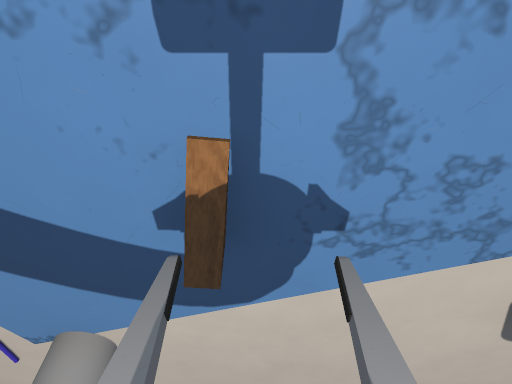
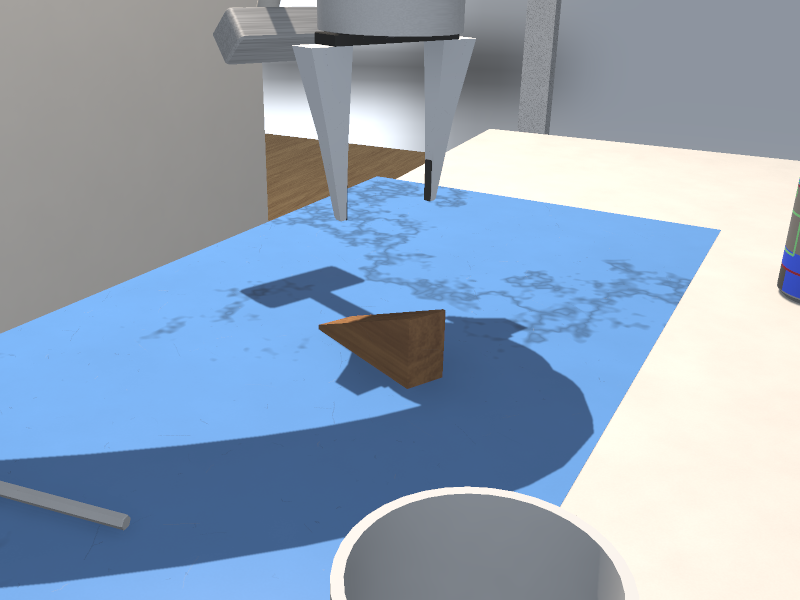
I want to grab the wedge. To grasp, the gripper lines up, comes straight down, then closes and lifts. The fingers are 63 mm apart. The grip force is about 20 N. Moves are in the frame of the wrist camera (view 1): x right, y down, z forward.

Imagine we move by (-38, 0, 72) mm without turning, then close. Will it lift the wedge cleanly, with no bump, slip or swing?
Yes

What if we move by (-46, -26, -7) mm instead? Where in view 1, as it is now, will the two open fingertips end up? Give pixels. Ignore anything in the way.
(58, 196) and (221, 197)

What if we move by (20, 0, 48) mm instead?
(236, 240) and (348, 241)
